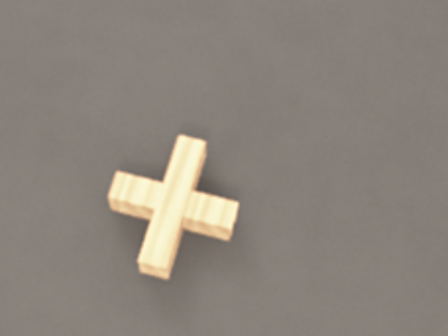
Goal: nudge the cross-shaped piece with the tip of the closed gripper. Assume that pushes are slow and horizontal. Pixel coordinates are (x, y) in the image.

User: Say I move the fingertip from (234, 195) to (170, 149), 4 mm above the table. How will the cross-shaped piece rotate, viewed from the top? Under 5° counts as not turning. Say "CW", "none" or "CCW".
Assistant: CCW
